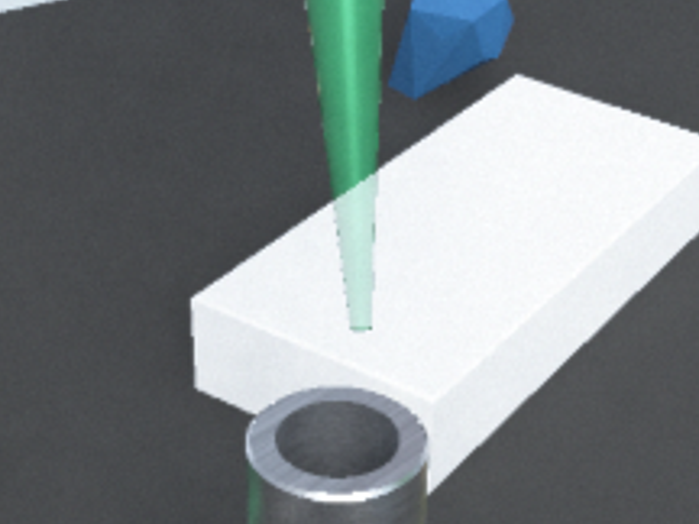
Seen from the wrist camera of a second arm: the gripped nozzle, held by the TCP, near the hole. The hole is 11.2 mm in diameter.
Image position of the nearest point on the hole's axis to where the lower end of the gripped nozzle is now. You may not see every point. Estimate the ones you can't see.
(339, 341)
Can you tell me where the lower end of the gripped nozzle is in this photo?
(360, 329)
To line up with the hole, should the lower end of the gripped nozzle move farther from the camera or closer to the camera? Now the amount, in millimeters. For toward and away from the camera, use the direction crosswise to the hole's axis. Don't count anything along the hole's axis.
closer, 1.9 mm
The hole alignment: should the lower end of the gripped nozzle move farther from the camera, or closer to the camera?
closer
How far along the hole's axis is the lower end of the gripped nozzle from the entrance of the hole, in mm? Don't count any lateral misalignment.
10.6 mm
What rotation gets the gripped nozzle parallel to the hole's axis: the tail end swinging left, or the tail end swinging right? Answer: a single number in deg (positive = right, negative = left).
4
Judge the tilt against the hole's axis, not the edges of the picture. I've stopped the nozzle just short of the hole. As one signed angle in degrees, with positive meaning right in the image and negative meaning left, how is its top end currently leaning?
-4°
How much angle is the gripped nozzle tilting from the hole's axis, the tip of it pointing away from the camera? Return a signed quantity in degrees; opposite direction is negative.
-26
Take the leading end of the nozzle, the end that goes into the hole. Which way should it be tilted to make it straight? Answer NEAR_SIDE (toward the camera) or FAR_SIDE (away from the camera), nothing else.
FAR_SIDE
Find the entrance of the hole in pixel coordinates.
(337, 438)
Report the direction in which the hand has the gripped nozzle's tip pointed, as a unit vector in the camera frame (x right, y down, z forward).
[0.03, 0.97, 0.24]
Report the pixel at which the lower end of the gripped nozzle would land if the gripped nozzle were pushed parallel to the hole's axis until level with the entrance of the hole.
(358, 425)
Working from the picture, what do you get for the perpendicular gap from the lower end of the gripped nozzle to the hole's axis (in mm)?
2.6 mm
